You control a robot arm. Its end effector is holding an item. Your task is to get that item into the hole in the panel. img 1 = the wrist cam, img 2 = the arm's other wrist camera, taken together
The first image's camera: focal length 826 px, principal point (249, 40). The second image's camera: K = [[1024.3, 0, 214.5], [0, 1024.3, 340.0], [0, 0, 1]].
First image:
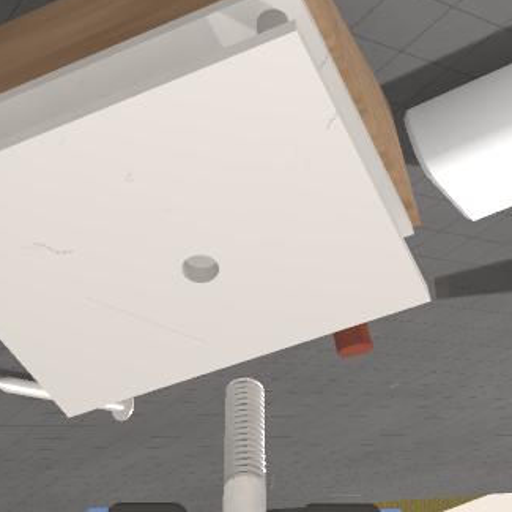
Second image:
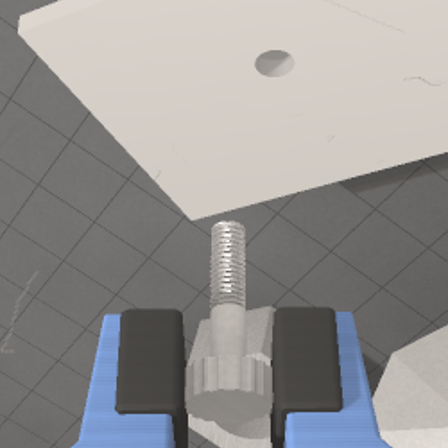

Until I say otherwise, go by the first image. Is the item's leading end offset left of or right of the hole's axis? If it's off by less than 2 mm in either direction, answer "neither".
Right
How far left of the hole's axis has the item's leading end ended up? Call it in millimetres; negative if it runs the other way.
-6.9
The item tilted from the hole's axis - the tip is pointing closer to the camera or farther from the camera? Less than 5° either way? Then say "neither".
neither
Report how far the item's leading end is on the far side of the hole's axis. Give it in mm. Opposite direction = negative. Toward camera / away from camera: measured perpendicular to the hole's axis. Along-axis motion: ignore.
-5.1
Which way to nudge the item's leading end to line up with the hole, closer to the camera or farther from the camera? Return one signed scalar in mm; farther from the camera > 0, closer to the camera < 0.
5.1
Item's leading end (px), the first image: (244, 389)
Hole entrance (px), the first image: (200, 269)
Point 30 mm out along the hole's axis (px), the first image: (188, 442)
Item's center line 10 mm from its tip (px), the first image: (244, 462)
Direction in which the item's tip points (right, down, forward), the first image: [0.00, -0.48, 0.88]
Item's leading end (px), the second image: (228, 229)
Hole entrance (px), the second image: (274, 63)
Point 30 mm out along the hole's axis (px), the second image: (280, 234)
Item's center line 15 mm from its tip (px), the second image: (228, 322)
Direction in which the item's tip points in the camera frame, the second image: [0.00, -0.90, 0.44]
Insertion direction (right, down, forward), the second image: [0.00, -0.90, 0.44]
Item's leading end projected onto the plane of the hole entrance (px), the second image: (226, 85)
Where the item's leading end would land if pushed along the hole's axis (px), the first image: (245, 246)
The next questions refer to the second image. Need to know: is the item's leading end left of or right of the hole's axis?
Left
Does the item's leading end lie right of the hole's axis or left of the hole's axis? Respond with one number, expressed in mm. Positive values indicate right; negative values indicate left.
-7.3
